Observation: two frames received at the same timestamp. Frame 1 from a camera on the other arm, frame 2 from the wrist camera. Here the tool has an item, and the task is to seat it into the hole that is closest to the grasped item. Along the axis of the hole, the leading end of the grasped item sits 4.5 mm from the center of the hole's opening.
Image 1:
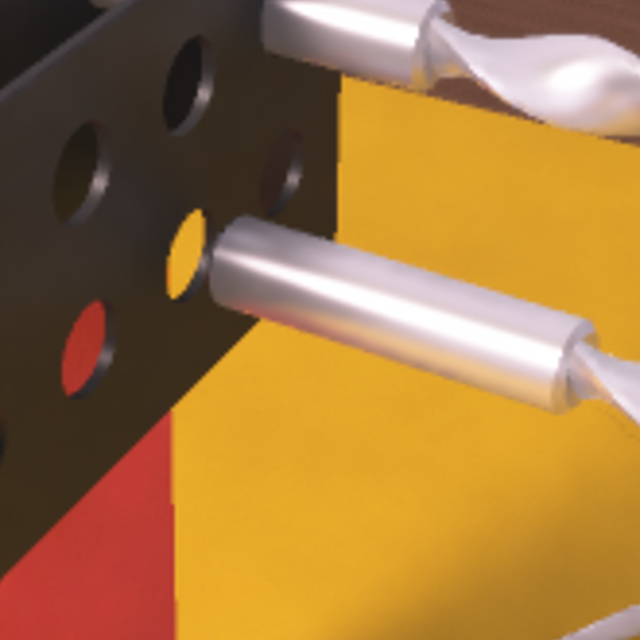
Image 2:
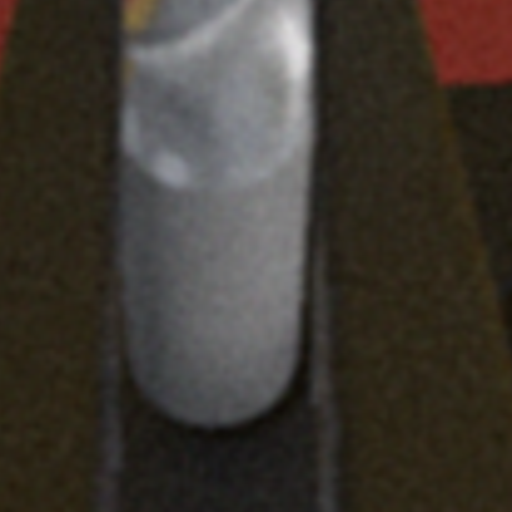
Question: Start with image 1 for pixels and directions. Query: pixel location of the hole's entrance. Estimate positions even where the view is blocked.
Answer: (191, 256)

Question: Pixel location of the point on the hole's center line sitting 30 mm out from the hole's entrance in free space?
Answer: (417, 324)

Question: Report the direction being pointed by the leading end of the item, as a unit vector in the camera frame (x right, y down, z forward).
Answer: [-0.86, -0.29, 0.42]

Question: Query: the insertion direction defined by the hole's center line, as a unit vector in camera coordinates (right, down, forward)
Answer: [-0.89, -0.29, 0.36]

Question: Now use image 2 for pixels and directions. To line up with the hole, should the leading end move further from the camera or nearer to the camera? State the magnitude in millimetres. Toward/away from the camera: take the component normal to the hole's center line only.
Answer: 1 mm further

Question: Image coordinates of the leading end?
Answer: (212, 347)

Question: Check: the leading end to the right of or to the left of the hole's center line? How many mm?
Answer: 1 mm left

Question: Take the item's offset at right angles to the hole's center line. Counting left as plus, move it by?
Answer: -1 mm

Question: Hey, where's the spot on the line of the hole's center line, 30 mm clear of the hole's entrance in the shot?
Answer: (198, 198)

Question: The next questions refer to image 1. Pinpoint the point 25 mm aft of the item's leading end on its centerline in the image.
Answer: (411, 316)

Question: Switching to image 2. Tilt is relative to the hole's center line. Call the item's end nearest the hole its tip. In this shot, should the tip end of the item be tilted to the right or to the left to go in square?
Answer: It should be tilted to the right.

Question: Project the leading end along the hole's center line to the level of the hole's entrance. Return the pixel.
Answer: (216, 368)

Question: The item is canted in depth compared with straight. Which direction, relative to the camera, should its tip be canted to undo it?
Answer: Toward the camera

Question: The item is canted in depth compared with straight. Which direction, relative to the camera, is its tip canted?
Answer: Away from the camera

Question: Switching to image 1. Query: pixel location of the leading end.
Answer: (227, 258)

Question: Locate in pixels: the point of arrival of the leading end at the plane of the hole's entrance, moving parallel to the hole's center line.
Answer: (194, 248)

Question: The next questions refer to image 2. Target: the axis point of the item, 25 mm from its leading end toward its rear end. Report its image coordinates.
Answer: (211, 221)

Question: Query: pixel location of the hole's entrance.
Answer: (226, 358)
